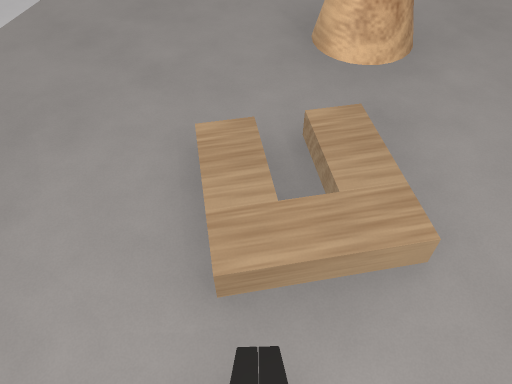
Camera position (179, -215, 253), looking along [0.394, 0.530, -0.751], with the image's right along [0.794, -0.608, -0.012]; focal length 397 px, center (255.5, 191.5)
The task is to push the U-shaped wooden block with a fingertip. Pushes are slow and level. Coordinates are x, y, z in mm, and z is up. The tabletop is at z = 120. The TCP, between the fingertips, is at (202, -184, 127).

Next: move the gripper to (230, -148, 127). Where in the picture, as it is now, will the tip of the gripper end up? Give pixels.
(257, 245)

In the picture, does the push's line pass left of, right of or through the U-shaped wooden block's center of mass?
Left of it

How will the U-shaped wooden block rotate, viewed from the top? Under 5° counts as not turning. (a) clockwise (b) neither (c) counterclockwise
a

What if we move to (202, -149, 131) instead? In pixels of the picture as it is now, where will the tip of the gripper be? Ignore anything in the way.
(195, 280)

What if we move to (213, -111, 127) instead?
(170, 205)

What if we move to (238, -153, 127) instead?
(282, 242)

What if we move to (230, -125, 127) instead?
(223, 208)
